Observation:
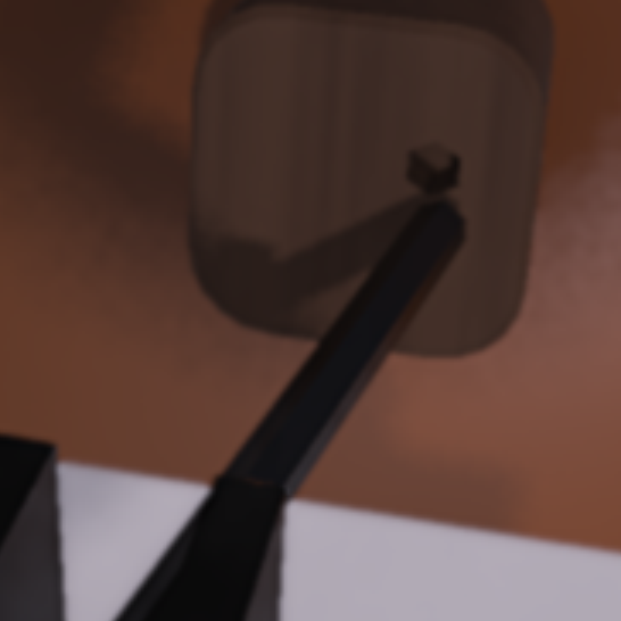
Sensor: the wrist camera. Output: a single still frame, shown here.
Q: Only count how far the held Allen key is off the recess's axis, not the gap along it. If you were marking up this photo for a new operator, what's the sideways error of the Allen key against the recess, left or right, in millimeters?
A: Right, 2 mm

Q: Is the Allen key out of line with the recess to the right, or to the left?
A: right

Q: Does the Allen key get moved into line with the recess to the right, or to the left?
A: left

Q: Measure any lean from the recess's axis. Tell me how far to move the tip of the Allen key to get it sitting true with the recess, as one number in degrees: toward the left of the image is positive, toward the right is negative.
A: 13°

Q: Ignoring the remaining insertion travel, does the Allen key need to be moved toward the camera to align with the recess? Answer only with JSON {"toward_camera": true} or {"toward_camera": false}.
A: {"toward_camera": true}

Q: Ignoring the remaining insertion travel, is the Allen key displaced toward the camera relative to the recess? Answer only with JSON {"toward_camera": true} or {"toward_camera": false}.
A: {"toward_camera": false}

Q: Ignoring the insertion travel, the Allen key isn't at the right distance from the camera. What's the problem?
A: It's too far from the camera.

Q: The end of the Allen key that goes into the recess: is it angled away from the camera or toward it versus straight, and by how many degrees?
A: Toward the camera, 15°

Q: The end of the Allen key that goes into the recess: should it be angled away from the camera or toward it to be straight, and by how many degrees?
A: Away from the camera, 15°

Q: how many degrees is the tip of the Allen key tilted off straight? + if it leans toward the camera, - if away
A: +15°
